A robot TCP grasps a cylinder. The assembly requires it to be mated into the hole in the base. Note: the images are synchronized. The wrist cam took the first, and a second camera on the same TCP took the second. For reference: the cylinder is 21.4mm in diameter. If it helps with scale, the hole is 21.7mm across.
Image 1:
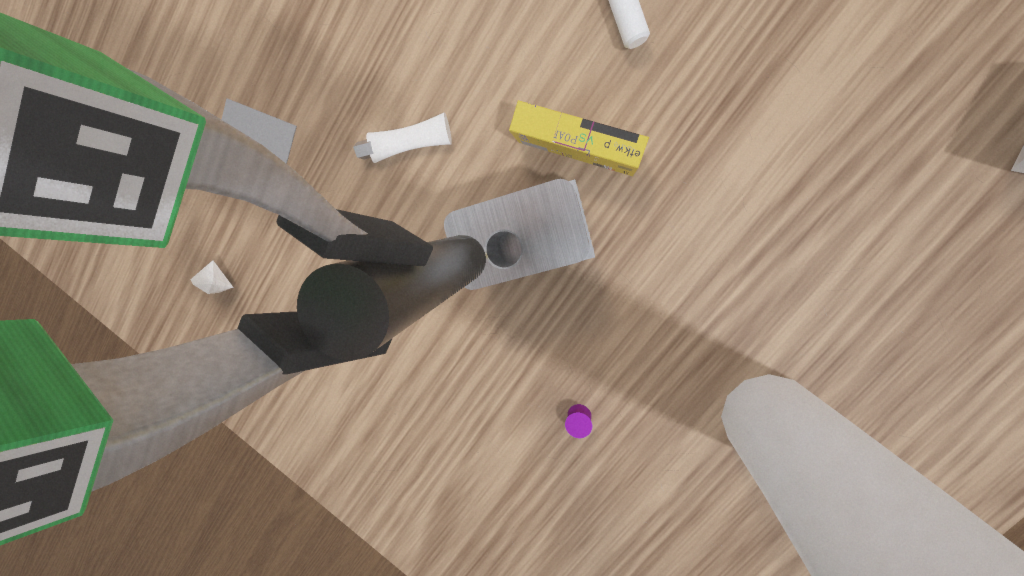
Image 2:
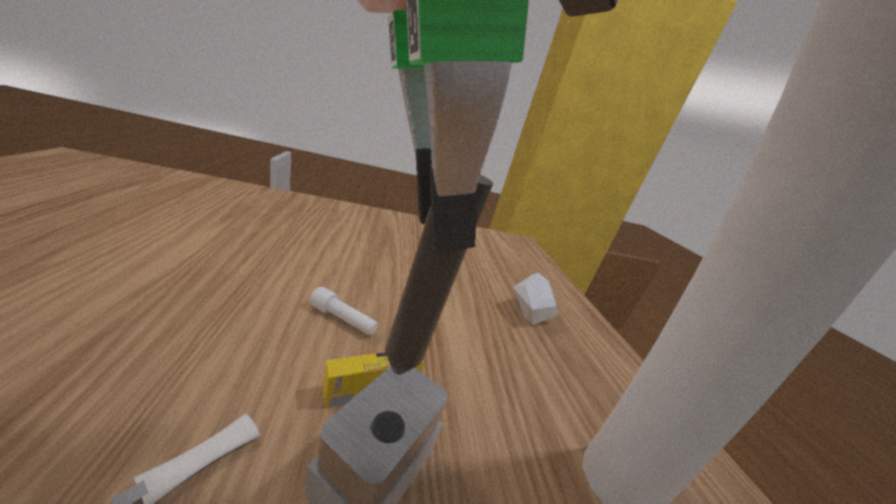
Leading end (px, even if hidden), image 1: (469, 255)
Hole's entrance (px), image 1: (503, 249)
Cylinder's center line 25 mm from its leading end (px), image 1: (454, 262)
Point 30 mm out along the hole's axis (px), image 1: (491, 251)
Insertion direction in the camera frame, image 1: [0.19, -0.13, 0.97]
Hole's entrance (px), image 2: (388, 425)
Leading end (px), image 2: (398, 368)
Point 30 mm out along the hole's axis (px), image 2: (397, 392)
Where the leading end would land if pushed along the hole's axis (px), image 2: (383, 430)
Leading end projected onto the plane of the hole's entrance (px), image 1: (495, 251)
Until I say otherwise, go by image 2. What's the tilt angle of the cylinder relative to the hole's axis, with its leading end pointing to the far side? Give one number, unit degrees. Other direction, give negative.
0
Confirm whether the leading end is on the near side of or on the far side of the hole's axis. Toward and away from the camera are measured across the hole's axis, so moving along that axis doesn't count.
Near side
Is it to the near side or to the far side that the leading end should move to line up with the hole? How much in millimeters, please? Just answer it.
Far side, 4.4 mm
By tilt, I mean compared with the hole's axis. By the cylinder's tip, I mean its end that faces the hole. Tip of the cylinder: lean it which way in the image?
Right
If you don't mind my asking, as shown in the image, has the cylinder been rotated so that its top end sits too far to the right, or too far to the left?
Its top end sits 4° too far to the right.
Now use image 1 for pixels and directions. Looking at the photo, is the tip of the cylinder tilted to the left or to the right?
To the left.
